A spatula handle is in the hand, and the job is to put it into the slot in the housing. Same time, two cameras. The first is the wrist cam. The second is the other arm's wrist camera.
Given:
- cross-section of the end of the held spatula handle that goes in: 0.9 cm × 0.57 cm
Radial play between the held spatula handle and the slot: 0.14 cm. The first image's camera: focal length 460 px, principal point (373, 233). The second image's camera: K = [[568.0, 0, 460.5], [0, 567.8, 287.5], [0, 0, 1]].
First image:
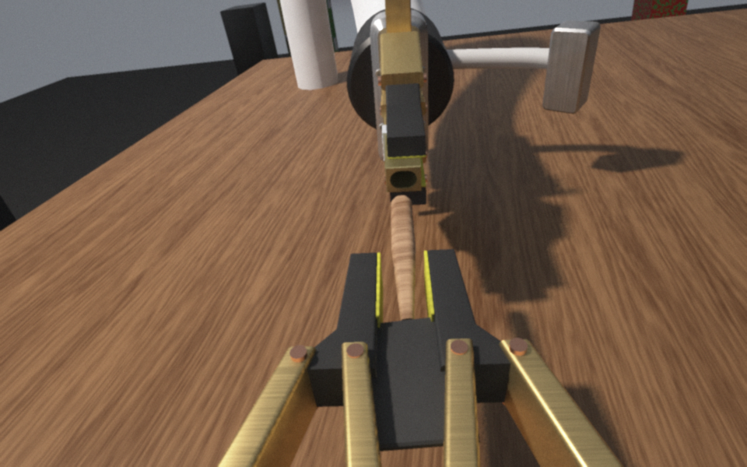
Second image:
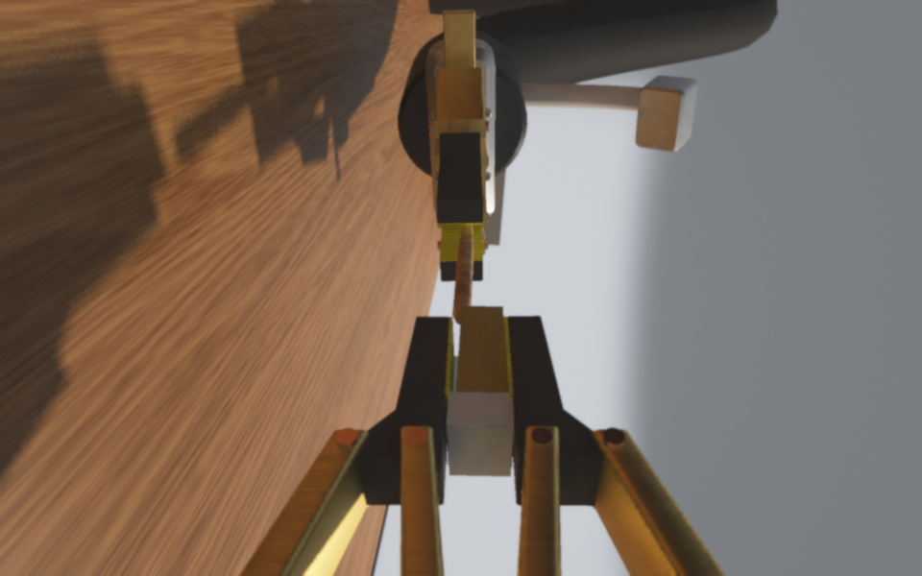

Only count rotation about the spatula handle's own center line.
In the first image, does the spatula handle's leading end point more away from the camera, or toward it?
away
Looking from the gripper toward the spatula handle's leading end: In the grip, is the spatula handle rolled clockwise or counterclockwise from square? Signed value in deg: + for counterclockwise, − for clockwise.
6.1
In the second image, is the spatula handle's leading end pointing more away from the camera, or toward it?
toward
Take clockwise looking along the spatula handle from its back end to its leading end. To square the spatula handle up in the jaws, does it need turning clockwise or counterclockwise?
clockwise
